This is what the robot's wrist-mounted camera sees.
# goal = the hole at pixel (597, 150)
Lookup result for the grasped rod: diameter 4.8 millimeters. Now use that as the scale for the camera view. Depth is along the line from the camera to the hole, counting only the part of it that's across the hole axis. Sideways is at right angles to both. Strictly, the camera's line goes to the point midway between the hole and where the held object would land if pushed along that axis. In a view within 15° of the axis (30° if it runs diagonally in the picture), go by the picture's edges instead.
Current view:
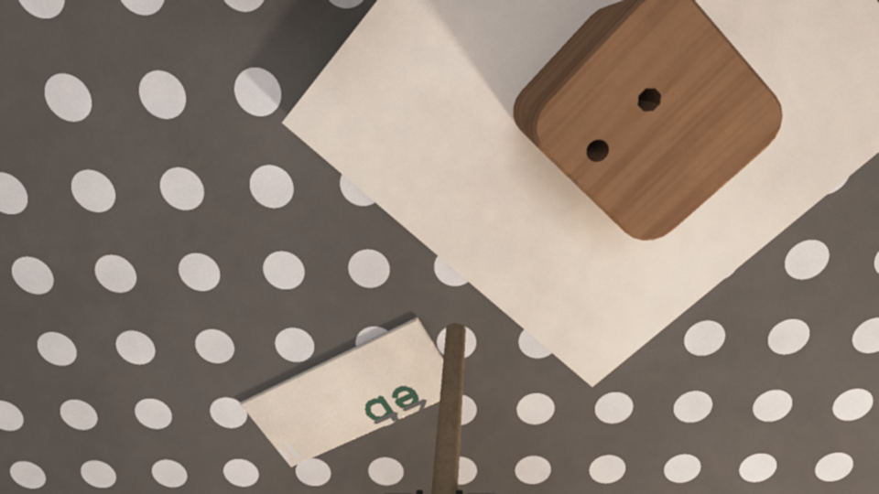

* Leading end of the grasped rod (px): (455, 329)

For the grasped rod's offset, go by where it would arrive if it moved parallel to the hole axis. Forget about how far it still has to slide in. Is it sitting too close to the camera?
No

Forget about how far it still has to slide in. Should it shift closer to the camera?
Yes
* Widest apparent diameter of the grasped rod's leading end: 20 px
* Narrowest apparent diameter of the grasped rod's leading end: 13 px

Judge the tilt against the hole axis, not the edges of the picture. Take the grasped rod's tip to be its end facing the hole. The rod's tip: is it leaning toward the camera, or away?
toward

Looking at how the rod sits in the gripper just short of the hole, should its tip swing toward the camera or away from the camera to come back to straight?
Its tip should swing 17.5° away from the camera.
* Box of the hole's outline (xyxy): [586, 139, 608, 161]

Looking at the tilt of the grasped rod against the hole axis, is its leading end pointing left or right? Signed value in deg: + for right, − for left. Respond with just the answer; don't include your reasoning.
11.9

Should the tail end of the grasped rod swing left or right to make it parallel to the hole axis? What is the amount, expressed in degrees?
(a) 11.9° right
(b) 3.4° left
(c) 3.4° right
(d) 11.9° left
a
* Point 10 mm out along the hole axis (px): (609, 158)

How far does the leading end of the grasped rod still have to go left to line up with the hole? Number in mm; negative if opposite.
-47.6

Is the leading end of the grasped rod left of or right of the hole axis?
Left
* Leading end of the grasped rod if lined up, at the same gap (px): (619, 164)
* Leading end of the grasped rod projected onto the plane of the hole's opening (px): (455, 298)
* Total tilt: 21.0°
